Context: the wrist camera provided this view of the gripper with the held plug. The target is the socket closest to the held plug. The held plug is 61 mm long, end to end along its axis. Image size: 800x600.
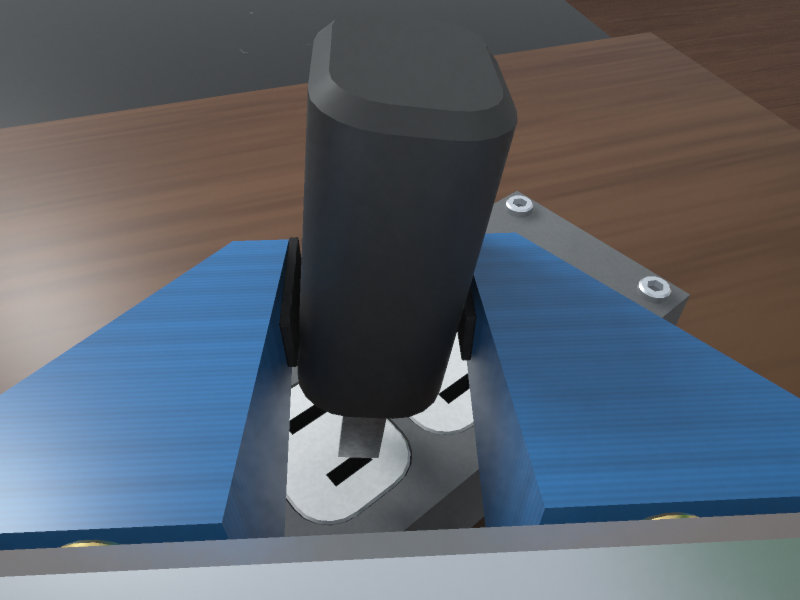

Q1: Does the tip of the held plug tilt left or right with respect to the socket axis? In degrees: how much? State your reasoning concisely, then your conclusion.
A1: Tip at [357, 421]
50 mm back along its center line: [398, 151]
If it were straight, that would be at [336, 156]
The difference has a component of 63.4 px right
At about 9.21 px/mm, that's 63.4 / 9.21 = 6.9 mm
Its top leans asin(6.9 / 50) = 8° that way, so its tip points left
Answer: 8° left
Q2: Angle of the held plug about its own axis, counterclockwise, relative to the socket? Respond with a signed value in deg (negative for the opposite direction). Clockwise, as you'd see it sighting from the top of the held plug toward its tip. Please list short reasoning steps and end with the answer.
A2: Across its tip, its midline runs from [338, 420] to [377, 421]
Matched to the socket, that would run from [342, 430] to [372, 412]
So it's rolled about 37° clockwise
Answer: -37
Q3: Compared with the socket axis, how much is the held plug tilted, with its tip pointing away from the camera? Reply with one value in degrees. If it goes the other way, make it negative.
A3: -1
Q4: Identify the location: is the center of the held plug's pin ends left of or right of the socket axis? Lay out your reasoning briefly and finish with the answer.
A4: Tip at [357, 421], socket at [327, 441]
Gap along the axis ≈ 6.3 mm
Pushed straight in, it lands at [359, 441]
Its miss has a component of 32.3 px right
Scale that way ≈ 5.88 px/mm
Offset = 32.3 / 5.88 = 5.5 mm
Answer: right
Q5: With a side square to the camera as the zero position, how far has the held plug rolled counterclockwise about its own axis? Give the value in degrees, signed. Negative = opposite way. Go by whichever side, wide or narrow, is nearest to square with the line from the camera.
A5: 7
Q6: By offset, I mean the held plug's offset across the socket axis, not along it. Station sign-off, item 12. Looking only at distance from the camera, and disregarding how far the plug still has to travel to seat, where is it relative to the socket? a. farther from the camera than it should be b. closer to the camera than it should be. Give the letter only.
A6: b
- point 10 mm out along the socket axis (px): [322, 407]
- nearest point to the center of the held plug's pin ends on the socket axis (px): [324, 420]
